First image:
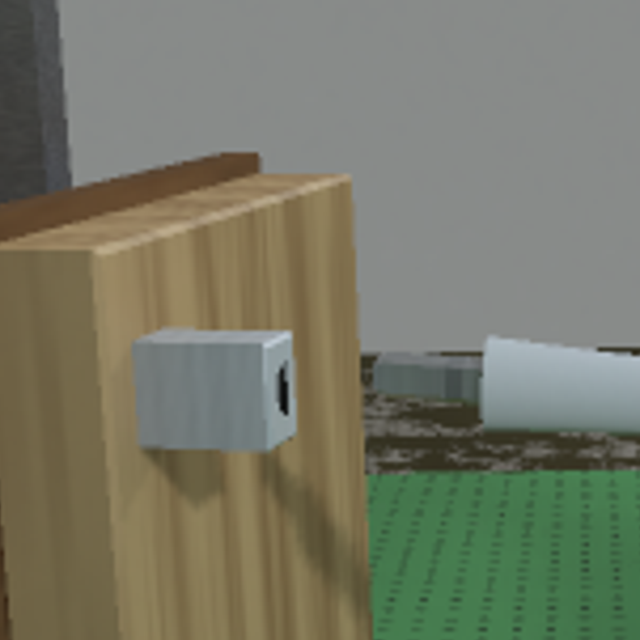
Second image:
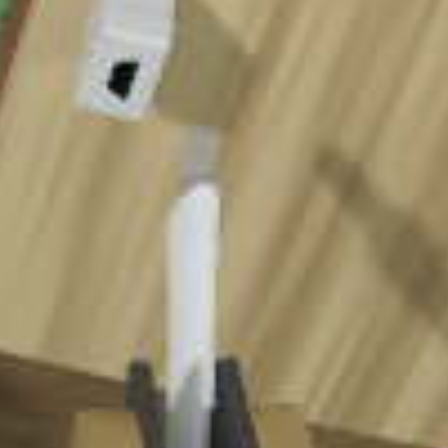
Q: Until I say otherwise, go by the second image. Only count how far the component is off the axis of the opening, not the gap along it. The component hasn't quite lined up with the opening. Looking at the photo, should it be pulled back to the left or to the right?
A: It should be pulled back to the left.
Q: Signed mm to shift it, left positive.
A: 7.2 mm
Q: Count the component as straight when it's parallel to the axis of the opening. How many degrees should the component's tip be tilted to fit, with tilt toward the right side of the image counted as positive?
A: 2°
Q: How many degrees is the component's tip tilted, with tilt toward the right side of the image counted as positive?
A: -2°
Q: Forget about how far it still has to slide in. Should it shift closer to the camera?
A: Yes
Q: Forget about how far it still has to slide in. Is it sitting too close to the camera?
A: No
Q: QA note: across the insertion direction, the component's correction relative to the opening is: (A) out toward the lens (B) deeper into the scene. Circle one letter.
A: A
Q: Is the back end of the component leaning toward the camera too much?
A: No
